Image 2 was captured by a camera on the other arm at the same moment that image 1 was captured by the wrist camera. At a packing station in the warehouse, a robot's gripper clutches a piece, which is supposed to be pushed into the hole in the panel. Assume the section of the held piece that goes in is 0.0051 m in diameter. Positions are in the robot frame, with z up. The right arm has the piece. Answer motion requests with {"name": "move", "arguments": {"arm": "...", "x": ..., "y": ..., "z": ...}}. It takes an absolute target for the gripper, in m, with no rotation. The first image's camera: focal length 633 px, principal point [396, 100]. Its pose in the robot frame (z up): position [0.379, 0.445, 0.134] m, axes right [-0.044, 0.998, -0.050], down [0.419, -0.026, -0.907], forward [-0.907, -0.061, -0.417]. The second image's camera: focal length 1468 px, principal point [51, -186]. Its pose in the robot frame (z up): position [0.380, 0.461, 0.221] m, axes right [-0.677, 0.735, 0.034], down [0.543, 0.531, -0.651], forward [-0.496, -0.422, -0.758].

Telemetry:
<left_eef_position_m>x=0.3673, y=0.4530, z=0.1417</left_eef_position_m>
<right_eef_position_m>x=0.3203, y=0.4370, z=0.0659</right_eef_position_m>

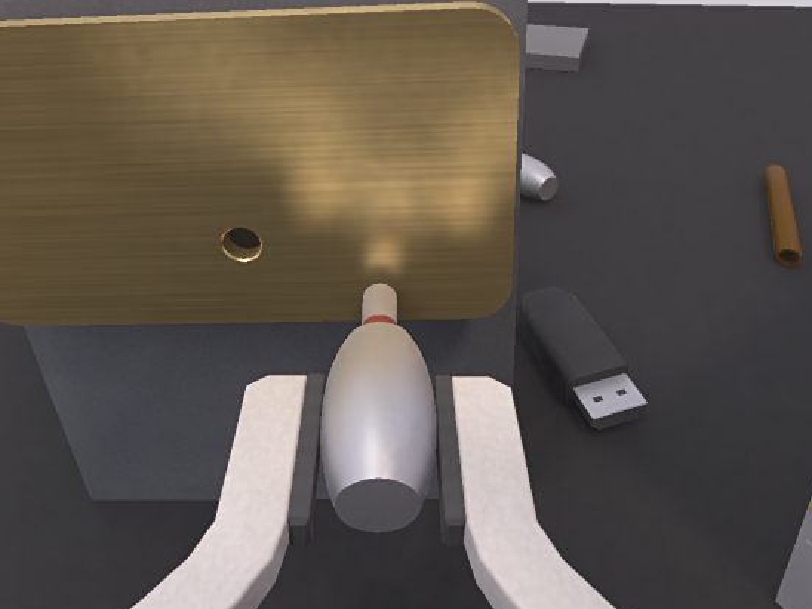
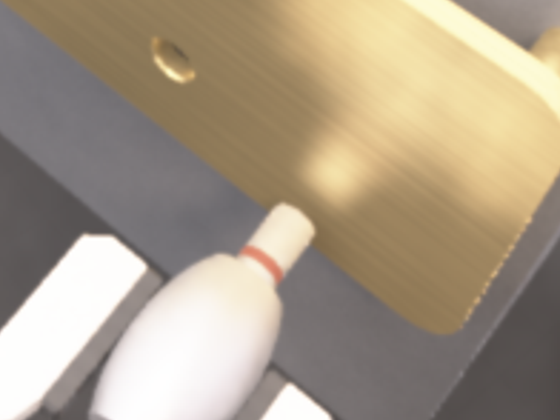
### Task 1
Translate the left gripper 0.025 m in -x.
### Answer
{"name": "move", "arguments": {"arm": "left", "x": 0.3423, "y": 0.4530, "z": 0.1417}}
